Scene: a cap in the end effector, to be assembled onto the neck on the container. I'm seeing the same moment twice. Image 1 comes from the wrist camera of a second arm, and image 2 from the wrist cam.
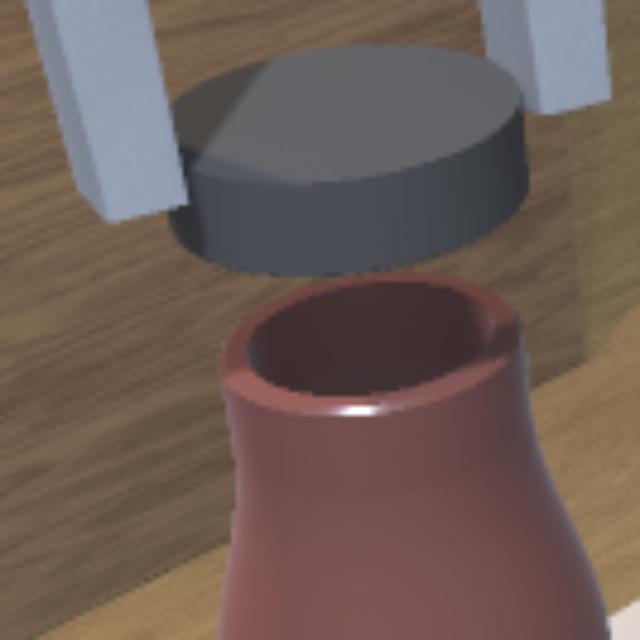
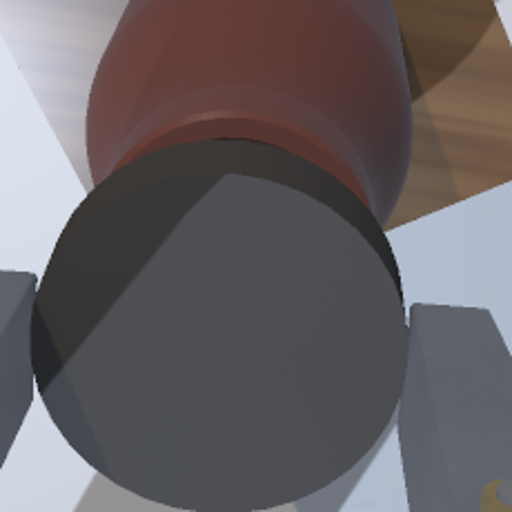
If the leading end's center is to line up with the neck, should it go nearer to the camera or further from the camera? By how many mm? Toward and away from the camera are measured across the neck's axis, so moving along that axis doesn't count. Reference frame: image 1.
0 mm
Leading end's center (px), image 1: (350, 199)
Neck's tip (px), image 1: (370, 336)
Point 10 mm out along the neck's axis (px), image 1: (359, 263)
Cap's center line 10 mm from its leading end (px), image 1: (339, 121)
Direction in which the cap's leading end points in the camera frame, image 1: [0.07, 0.87, 0.49]
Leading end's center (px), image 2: (224, 308)
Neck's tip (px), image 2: (233, 248)
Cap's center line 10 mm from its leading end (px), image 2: (219, 345)
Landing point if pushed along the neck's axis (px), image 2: (233, 248)
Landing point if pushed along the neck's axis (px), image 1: (369, 336)
